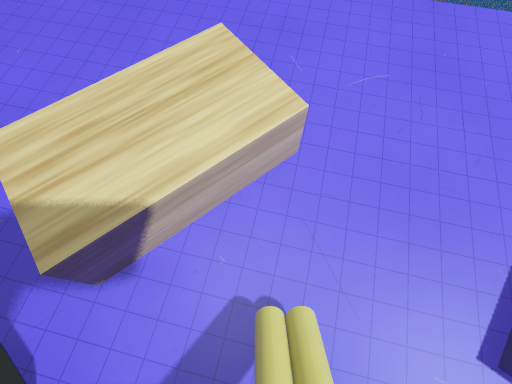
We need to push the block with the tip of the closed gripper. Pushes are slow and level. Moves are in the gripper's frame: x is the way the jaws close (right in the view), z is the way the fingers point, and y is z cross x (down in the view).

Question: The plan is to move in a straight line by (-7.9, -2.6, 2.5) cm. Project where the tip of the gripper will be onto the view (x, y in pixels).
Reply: (84, 218)

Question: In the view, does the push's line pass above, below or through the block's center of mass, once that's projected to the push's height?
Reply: Below it

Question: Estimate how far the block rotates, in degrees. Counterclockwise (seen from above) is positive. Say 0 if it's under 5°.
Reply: -23
